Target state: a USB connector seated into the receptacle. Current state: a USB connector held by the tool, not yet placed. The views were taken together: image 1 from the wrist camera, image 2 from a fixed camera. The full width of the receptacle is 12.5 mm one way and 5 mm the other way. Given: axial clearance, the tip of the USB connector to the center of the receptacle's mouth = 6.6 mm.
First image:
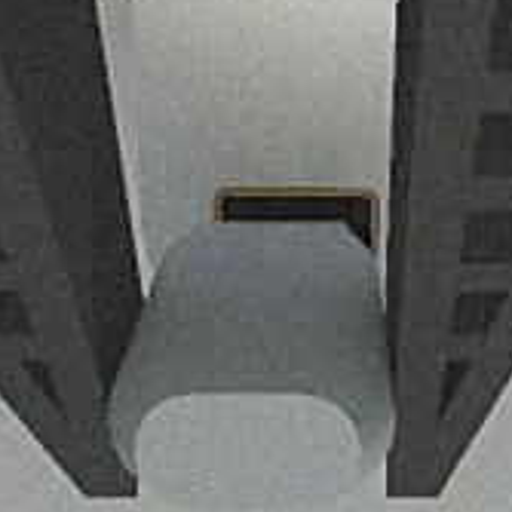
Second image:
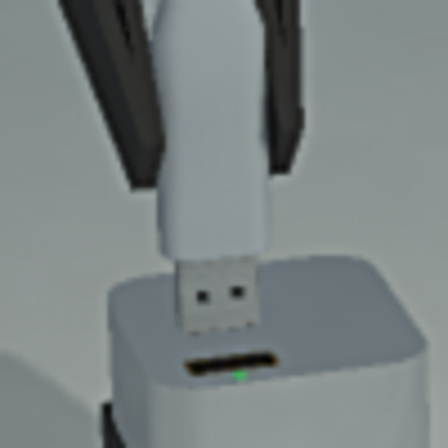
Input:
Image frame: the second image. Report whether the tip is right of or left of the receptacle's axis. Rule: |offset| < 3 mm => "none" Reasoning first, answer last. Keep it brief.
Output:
Tip at [218, 325], receptacle at [231, 363]
Gap along the axis ≈ 6.6 mm
Pushed straight in, it lands at [220, 366]
Its miss has a component of 11.3 px left
Scale that way ≈ 6.72 px/mm
Offset = 11.3 / 6.72 = 1.7 mm
Answer: none

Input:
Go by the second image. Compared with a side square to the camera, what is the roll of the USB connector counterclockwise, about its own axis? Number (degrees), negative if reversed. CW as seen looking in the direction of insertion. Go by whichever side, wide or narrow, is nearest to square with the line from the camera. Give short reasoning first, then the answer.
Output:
Across its tip, its midline runs from [179, 330] to [258, 320]
Square to the camera, that would run from [178, 327] to [259, 323]
So it's rolled about 11° counterclockwise
Answer: +11

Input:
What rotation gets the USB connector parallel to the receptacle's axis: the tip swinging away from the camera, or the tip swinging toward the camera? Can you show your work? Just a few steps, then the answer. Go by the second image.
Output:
Tip at [218, 325]
50 mm back along its center line: [205, 6]
If it were straight, that would be at [206, 8]
The difference has a component of 2.9 px away from the camera
At about 2.03 px/mm, that's 2.9 / 2.03 = 1.4 mm
Its tail end leans asin(1.4 / 50) = 2° that way, so its tip points toward the camera
Answer: away

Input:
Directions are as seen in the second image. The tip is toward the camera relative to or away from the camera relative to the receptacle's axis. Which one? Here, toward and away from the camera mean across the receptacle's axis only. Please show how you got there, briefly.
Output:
The second image: tip at [218, 325], receptacle at [231, 363]
The first image: tip at [272, 250], receptacle at [296, 226]
Let g be the gap along the axis, d the offset away from the second image's camera, and s the offset to the right in the second image
s ≈ -1.7 mm
In the second image it looks 5.8 mm out along the axis: 0.92 g + 0.38 d = 5.8
In the first image it looks 2.1 mm out along the axis: 0.23 g - 0.97 d + 0.1 s = 2.1
Solving: g = 6.6 mm, d = -0.8 mm
Answer: toward
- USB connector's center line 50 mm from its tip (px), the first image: [249, 440]
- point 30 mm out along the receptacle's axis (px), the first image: [288, 326]
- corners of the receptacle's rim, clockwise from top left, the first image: [221, 195], [371, 196], [370, 256], [222, 255]
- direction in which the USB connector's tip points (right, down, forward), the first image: [0.00, -0.44, 0.90]
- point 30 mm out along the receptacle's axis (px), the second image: [224, 176]
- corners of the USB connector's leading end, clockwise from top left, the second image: [175, 325], [254, 315], [261, 325], [182, 335]
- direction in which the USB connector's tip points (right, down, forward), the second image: [-0.01, 0.96, 0.26]
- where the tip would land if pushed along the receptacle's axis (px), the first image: [275, 231]
